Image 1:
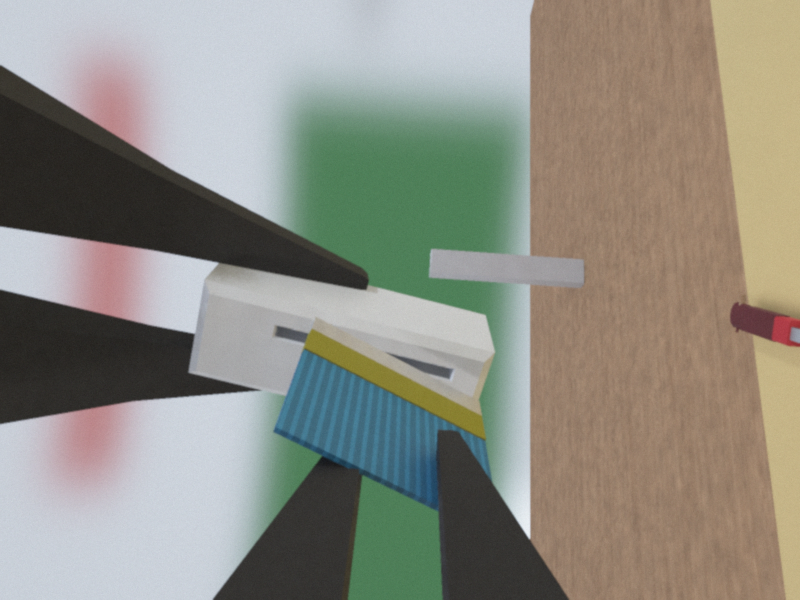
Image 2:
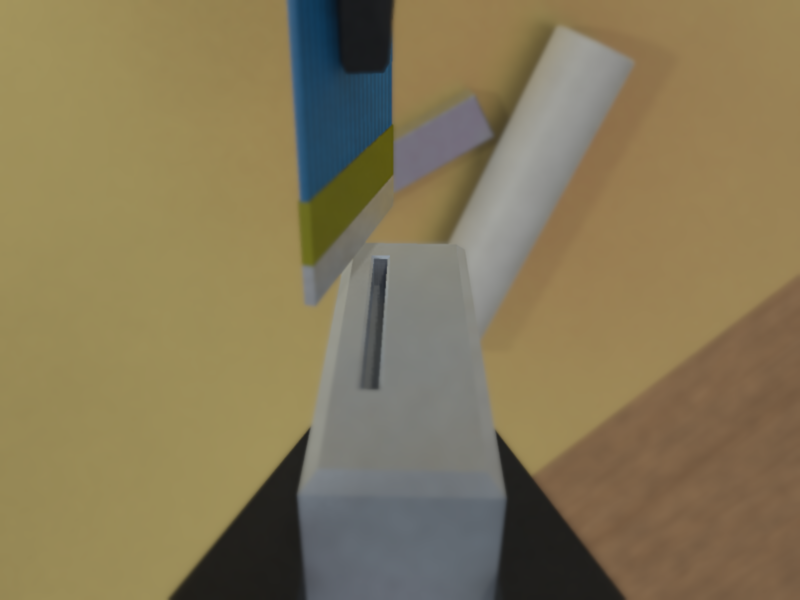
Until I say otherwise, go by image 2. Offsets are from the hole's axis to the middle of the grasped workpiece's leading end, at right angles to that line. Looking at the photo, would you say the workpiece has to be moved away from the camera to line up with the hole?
No
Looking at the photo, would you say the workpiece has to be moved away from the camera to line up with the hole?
No
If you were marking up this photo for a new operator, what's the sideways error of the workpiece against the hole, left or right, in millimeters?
Left, 2.0 mm
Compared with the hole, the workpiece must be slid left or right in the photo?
Right
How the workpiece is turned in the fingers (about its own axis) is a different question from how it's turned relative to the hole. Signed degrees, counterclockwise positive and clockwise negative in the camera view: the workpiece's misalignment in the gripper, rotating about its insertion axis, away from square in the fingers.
-28°
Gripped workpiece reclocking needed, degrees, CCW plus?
+28°
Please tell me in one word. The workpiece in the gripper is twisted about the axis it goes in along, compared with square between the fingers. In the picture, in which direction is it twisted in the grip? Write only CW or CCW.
CW
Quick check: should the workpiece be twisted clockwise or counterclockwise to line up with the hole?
counterclockwise
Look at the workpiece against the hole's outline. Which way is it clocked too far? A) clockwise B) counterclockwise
A
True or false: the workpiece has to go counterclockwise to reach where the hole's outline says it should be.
True.
